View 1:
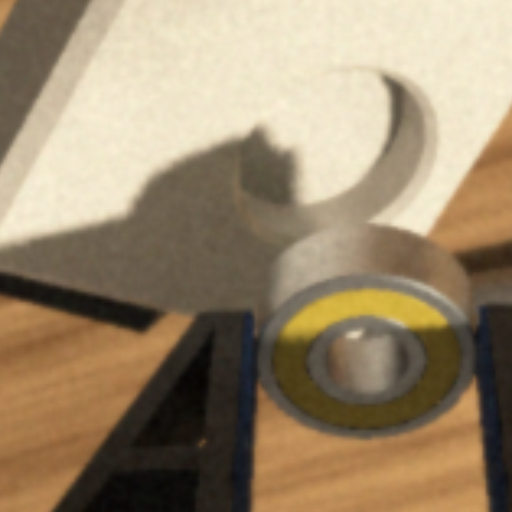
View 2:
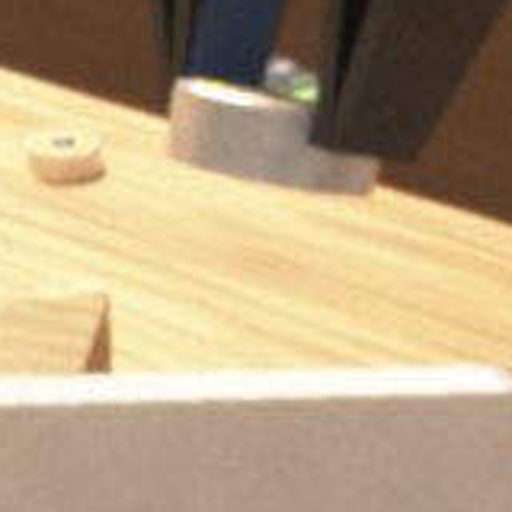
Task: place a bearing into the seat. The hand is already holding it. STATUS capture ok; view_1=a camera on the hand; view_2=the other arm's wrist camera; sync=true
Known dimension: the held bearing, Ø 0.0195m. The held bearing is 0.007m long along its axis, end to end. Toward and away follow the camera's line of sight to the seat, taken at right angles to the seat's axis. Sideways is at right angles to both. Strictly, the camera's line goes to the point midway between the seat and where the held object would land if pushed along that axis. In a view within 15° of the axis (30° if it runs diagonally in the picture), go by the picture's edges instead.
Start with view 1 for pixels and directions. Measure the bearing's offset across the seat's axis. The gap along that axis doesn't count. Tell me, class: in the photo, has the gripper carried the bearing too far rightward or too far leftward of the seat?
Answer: It has carried it too far leftward.
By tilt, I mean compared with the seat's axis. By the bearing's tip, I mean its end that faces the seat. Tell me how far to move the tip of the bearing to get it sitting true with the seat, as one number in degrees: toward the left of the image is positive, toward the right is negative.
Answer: 19°
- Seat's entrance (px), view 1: [338, 162]
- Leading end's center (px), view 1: [365, 308]
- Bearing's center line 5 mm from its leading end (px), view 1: [366, 346]
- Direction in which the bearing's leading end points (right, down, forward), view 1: [-0.04, -0.60, 0.80]
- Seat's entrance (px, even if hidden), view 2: [231, 394]
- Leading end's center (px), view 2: [268, 174]
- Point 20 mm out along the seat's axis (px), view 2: [226, 180]
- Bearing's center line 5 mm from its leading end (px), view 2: [279, 120]
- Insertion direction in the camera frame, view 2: [0.03, 0.99, -0.10]
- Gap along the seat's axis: 19.9 mm
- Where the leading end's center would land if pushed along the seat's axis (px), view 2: [275, 391]
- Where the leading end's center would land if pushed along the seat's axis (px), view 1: [291, 184]
